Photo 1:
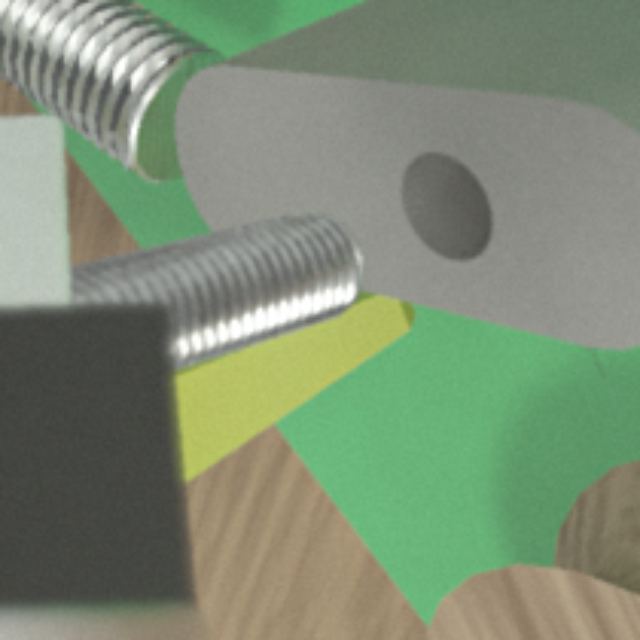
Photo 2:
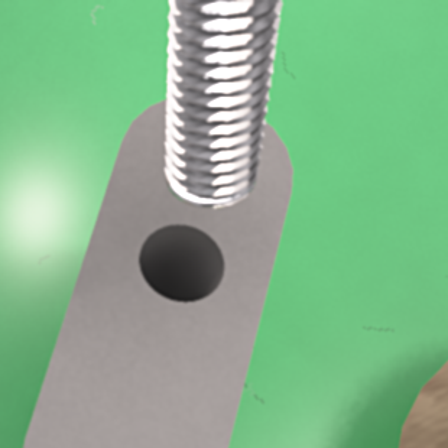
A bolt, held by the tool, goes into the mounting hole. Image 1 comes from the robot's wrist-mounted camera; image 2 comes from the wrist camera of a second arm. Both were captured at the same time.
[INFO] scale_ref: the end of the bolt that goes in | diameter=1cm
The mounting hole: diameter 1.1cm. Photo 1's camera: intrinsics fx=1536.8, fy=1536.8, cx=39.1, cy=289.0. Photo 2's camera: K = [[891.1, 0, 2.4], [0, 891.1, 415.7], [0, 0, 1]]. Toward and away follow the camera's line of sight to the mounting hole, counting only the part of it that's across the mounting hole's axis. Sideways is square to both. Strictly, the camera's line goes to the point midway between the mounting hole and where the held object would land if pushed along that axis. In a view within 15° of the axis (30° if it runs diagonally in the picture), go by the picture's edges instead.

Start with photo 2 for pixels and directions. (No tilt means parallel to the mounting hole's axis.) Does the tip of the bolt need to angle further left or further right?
Further left

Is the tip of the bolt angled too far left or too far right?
Too far right

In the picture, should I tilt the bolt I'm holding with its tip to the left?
Yes

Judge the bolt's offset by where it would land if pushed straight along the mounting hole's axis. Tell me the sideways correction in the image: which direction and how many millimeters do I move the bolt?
Right, 1.5 mm

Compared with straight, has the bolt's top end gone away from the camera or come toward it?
Away

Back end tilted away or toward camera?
away

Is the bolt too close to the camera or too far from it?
Too far
